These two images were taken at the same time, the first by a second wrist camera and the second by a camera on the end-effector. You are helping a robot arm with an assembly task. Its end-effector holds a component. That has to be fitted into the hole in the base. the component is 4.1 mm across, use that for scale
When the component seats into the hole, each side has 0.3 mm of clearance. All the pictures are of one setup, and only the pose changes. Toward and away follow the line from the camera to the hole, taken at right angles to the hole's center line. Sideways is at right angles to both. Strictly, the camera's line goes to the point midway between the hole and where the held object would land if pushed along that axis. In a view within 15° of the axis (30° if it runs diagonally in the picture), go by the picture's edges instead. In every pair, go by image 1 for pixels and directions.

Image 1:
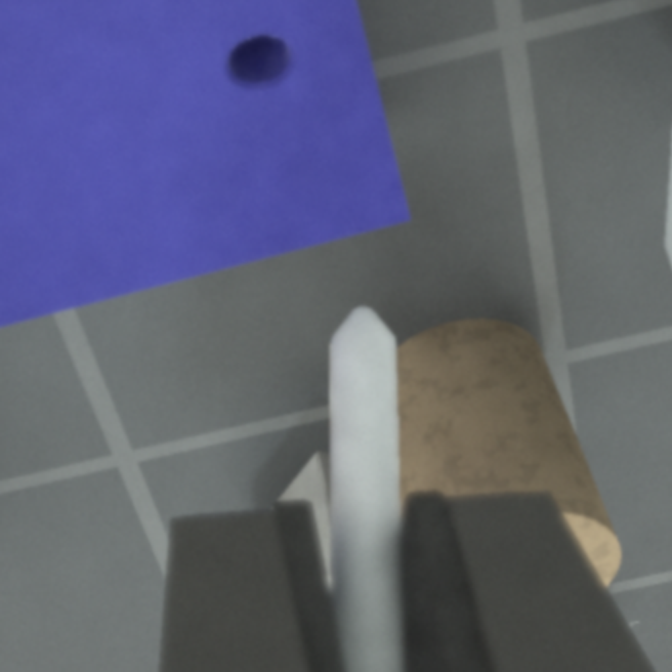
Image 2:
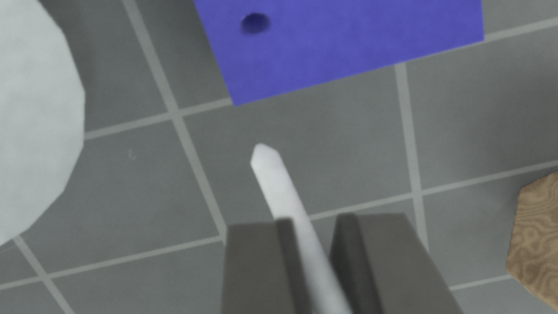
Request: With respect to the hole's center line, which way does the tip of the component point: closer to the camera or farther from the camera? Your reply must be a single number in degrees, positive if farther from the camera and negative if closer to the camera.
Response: 0
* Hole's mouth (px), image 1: [260, 62]
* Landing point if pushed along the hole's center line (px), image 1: [299, 58]
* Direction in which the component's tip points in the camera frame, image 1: [0.09, -0.75, 0.65]

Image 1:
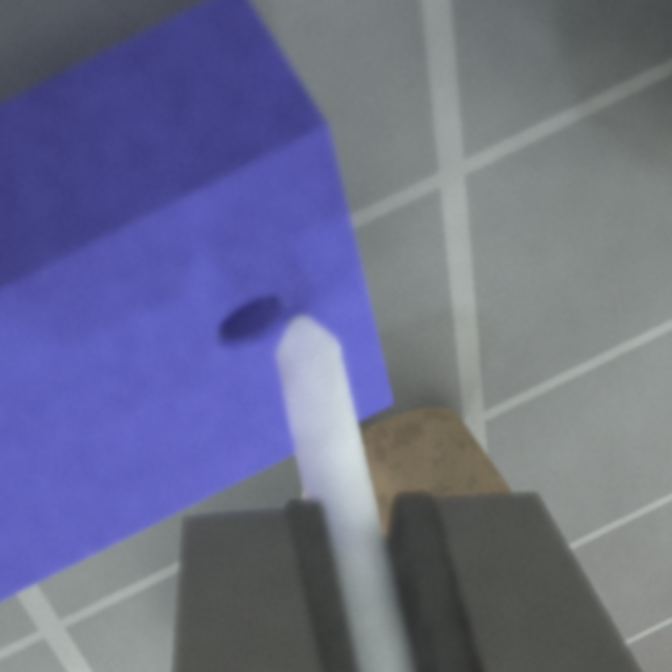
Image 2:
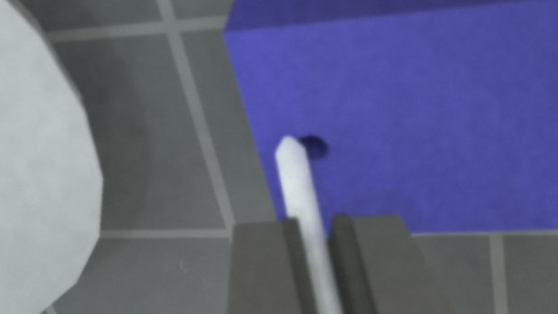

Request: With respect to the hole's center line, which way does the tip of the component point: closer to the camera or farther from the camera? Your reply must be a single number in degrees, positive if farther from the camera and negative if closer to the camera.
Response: +14
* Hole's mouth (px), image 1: [253, 322]
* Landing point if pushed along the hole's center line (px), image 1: [298, 318]
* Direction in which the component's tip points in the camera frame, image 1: [-0.08, -0.72, 0.69]

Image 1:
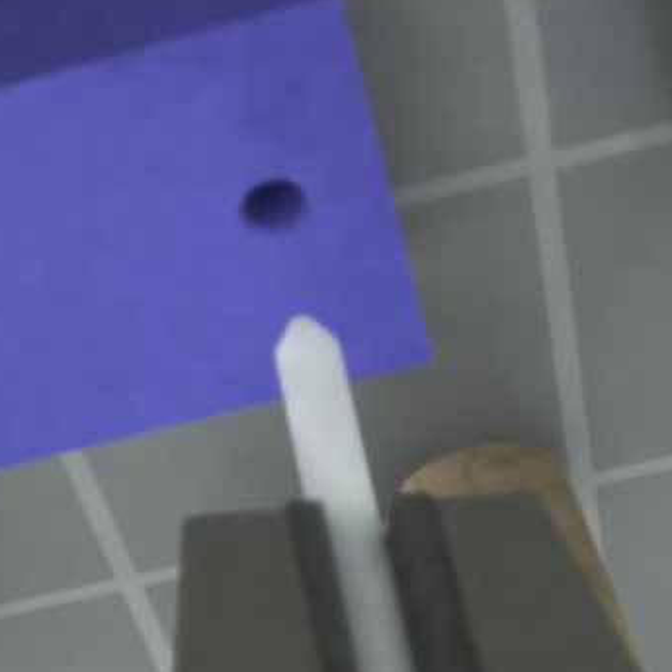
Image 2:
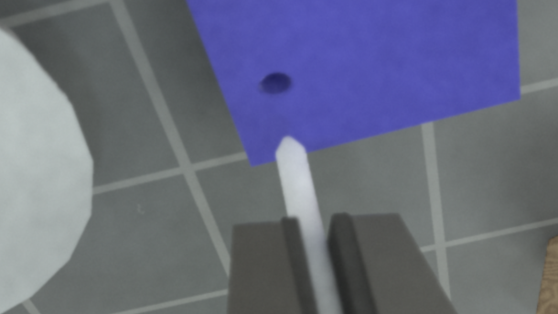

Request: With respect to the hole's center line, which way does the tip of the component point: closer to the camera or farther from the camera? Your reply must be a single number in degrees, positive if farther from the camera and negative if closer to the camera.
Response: 0
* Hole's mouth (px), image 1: [275, 207]
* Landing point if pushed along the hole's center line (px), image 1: [275, 207]
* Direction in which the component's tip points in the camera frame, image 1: [-0.08, -0.72, 0.69]
